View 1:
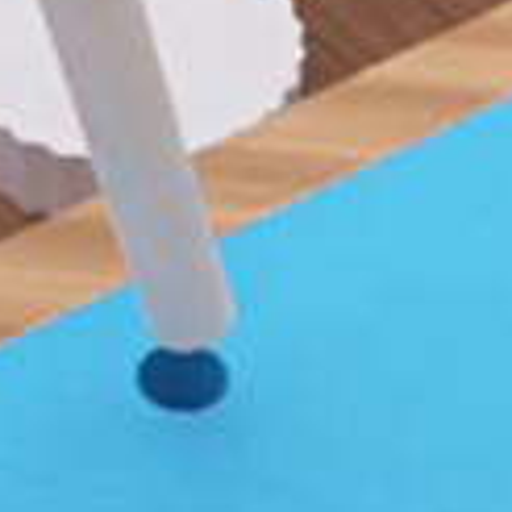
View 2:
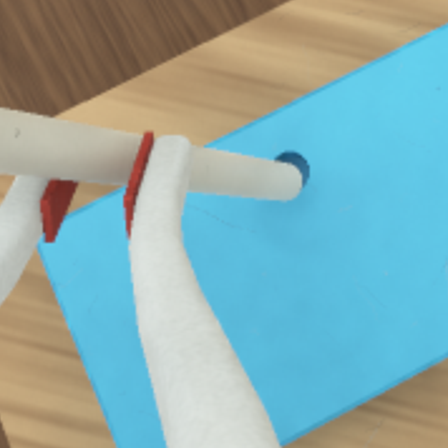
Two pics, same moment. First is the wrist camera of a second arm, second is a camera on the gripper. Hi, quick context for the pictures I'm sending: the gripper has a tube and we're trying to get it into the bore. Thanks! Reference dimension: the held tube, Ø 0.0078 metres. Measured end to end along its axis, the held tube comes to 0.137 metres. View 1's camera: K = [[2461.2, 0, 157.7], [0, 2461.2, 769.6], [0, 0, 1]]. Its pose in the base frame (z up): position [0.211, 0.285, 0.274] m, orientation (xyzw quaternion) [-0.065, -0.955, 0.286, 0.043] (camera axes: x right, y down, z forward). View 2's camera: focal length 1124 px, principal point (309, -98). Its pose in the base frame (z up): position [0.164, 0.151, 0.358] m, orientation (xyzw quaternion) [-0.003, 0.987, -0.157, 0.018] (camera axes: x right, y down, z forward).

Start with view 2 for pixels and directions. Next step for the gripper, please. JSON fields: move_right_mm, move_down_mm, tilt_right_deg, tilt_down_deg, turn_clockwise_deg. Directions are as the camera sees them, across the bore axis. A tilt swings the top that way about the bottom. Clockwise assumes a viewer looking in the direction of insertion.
{"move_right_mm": 0.5, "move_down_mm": -3.1, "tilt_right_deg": 15, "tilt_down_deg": -1, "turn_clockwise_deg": 0}
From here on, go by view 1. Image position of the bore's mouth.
(182, 377)
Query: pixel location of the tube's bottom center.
(190, 316)
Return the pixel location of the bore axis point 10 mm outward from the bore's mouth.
(188, 301)
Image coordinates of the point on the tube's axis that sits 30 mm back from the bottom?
(113, 71)
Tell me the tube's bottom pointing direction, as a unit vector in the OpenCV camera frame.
[0.21, 0.48, 0.85]
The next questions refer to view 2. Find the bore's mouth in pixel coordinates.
(289, 171)
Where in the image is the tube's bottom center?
(284, 182)
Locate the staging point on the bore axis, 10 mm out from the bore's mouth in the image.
(287, 167)
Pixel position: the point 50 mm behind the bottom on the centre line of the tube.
(192, 168)
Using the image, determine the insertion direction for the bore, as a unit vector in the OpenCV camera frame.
[0.03, 0.31, 0.95]
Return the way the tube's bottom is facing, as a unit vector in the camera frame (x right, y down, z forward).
[0.30, 0.28, 0.91]
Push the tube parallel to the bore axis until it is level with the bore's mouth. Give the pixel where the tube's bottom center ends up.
(287, 185)
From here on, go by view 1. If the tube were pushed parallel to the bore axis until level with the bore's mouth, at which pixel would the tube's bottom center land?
(183, 402)
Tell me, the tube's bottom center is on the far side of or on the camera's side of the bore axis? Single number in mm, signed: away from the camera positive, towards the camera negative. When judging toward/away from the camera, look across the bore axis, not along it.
-3
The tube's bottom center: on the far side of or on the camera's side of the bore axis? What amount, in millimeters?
camera's side, 3 mm
